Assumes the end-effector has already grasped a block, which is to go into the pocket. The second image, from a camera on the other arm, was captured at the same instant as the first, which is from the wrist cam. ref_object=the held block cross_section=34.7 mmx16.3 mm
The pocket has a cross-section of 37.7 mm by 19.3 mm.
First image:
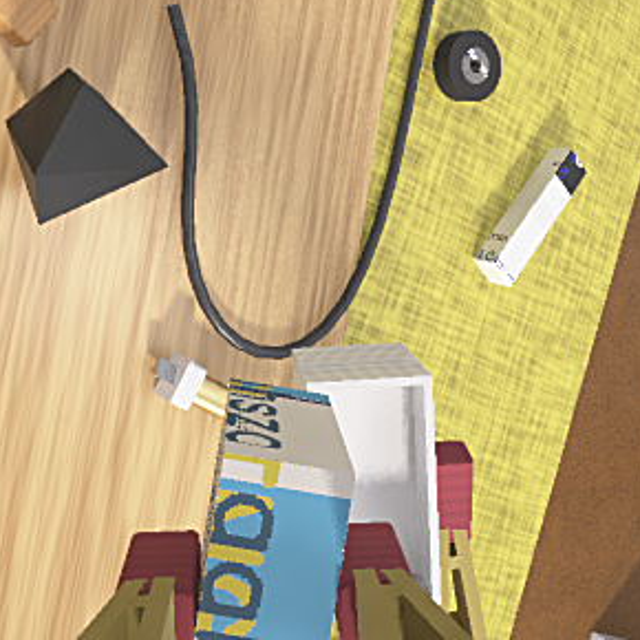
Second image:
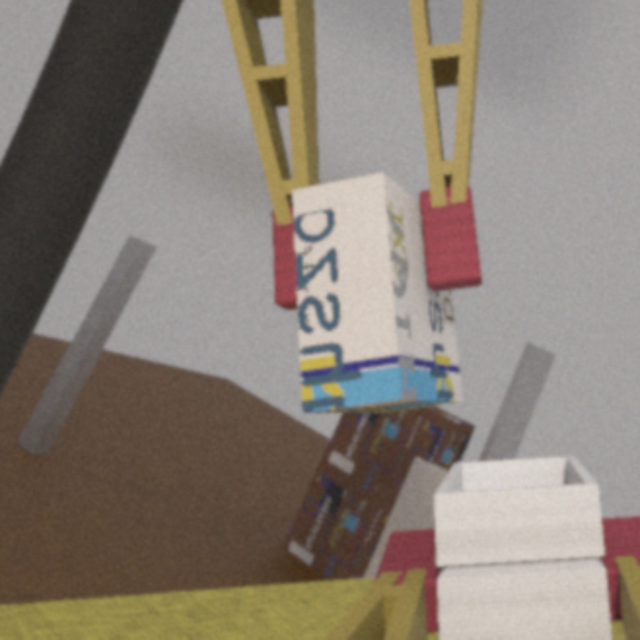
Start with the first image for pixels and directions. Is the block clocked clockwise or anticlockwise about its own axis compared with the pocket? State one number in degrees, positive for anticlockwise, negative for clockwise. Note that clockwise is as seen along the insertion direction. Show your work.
Across its leading end, its midline runs from [212, 485] to [311, 502]
Matched to the pocket, that would run from [211, 495] to [311, 491]
So it's rolled about 12° clockwise
Answer: -12
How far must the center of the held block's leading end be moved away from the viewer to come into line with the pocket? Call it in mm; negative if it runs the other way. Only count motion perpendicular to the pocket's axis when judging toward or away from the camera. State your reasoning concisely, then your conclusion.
The first image: leading end at [261, 493], pocket at [374, 494]
The second image: leading end at [391, 406], pocket at [515, 472]
Let g be the gap along the axis, d the offset away from the first image's camera, and s the offset to the right in the first image
s ≈ -17.9 mm
In the first image it looks -7.8 mm out along the axis: 0.44 g + 0.89 d + 0.11 s = -7.8
In the second image it looks 11.8 mm out along the axis: 0.99 g - 0.1 d + 0.03 s = 11.8
Solving: g = 11.2 mm, d = -12.1 mm
Answer: 12.1
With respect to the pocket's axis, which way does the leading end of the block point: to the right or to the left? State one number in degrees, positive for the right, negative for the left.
3
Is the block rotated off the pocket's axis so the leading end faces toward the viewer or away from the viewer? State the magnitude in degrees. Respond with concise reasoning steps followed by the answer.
If it were straight, the block would be seen about 24° from end-on
It's seen about 20° from end-on
Its rear end leans 24 - 20 = 4° toward the viewer, so its leading end points away from the viewer
Answer: 4° away
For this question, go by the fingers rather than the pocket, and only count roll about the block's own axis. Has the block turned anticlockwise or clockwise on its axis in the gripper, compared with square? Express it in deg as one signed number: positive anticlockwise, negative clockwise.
-12
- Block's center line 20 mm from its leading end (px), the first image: [264, 547]
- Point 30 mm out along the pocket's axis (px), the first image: [419, 587]
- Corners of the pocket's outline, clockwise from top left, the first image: [315, 391], [424, 384], [432, 597], [324, 605]
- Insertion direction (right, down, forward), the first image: [-0.06, 0.00, 1.00]
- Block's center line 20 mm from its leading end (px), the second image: [382, 293]
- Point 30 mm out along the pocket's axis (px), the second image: [503, 286]
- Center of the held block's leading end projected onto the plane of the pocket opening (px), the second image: [393, 475]
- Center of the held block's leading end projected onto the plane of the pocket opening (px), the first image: [256, 465]
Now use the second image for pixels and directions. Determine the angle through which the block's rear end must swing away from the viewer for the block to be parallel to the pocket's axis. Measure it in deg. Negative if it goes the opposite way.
-4
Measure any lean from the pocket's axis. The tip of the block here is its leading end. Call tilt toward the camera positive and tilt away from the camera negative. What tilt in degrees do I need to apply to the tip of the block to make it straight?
-4°
